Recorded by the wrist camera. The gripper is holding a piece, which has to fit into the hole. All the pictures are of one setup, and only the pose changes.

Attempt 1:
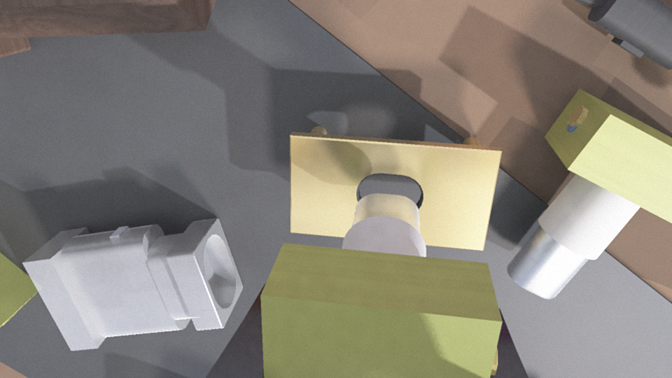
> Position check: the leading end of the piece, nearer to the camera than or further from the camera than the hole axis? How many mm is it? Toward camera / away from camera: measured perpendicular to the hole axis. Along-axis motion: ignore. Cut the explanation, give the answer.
0.0 mm

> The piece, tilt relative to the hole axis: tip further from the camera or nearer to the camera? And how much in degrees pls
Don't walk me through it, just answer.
0.1 degrees further

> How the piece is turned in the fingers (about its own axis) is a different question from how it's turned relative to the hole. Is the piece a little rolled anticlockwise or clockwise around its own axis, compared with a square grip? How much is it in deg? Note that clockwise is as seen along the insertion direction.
0.0 degrees

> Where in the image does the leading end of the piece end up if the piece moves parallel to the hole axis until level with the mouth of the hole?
[388, 195]

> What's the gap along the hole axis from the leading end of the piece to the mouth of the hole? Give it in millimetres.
10.4 mm

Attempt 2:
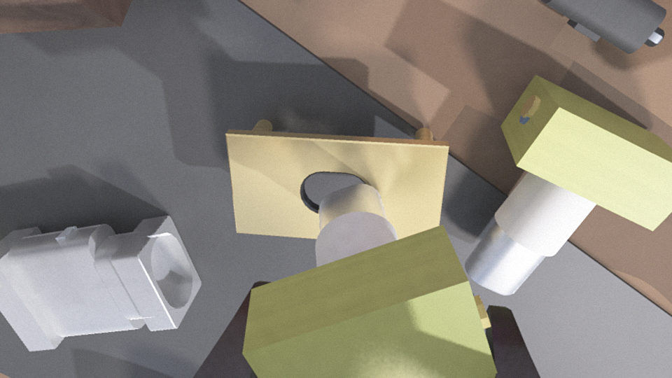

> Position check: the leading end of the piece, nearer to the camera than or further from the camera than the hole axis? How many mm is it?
0.7 mm further

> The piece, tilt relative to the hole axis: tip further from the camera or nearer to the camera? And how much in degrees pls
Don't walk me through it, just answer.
3.3 degrees further

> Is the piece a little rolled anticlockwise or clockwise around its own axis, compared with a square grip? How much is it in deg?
21.9 degrees anticlockwise

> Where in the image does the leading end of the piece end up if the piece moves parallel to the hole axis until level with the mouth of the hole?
[351, 200]

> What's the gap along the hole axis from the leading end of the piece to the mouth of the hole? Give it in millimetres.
2.5 mm

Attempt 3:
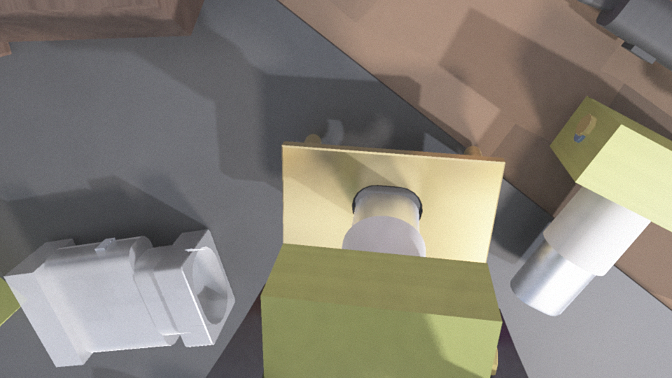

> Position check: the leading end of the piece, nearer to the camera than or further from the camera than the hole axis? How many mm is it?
0.0 mm

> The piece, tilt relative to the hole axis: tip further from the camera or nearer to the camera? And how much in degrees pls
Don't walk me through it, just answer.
0.0 degrees

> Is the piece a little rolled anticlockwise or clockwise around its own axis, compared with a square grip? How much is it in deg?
0.0 degrees

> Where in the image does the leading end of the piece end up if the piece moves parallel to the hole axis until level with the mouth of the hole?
[386, 208]

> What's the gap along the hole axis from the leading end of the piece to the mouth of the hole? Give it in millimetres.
2.2 mm

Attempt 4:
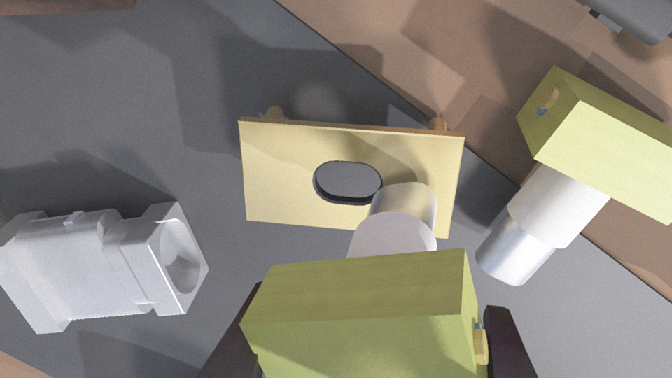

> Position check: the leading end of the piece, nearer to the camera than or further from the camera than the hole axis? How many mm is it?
1.5 mm further

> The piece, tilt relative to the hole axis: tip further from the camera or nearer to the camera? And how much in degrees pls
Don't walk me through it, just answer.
0.5 degrees nearer

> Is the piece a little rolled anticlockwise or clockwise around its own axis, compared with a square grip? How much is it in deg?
18.6 degrees anticlockwise

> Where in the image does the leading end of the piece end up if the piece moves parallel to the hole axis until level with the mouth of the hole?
[405, 195]

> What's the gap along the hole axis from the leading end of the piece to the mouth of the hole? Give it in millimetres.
3.0 mm

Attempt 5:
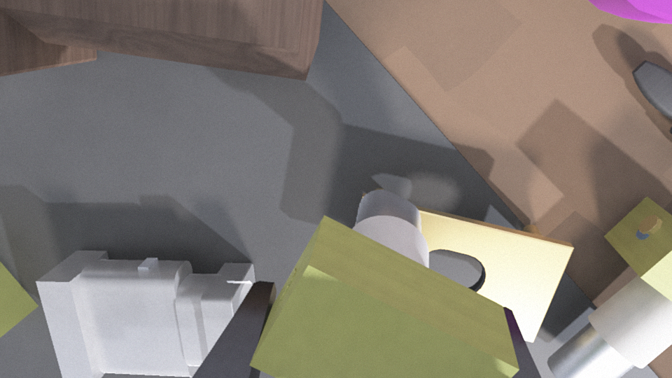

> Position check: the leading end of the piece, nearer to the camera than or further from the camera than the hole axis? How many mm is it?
20.6 mm nearer

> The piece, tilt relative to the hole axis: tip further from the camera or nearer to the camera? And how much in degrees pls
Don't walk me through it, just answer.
5.5 degrees nearer

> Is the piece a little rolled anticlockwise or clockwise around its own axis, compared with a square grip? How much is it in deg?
24.9 degrees clockwise

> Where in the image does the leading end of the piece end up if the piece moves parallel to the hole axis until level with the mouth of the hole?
[389, 210]

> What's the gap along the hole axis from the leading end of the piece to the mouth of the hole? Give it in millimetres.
1.4 mm

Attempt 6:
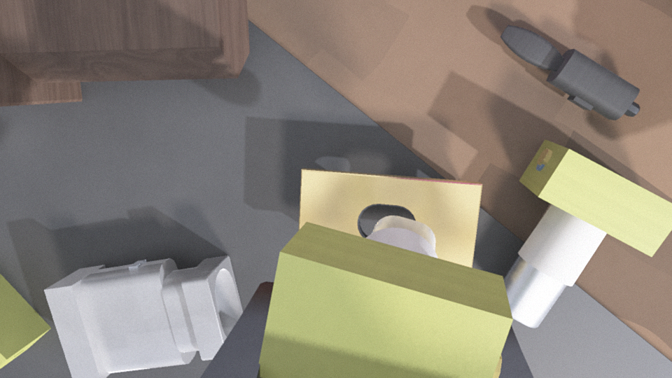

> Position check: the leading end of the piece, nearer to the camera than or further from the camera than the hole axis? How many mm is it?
4.3 mm nearer

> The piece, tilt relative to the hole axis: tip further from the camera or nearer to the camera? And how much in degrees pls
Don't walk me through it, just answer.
2.3 degrees nearer

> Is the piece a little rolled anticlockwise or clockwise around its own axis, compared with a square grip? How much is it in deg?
8.8 degrees clockwise

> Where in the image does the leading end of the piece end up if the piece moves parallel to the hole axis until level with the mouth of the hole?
[403, 212]

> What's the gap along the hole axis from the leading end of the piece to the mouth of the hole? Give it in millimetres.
27.2 mm

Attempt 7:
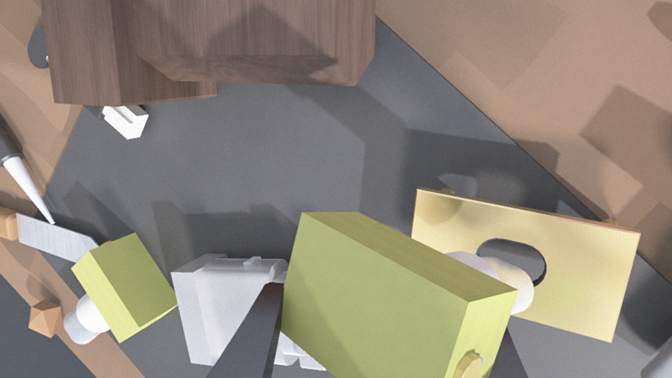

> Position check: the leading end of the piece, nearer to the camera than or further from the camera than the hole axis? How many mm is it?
0.3 mm nearer

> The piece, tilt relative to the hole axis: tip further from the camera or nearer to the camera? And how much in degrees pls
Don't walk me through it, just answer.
8.4 degrees further

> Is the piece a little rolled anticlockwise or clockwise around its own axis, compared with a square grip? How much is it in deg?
13.4 degrees clockwise

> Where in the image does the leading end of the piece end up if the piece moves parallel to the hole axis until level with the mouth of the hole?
[509, 262]

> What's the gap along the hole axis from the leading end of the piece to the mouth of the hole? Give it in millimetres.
15.1 mm
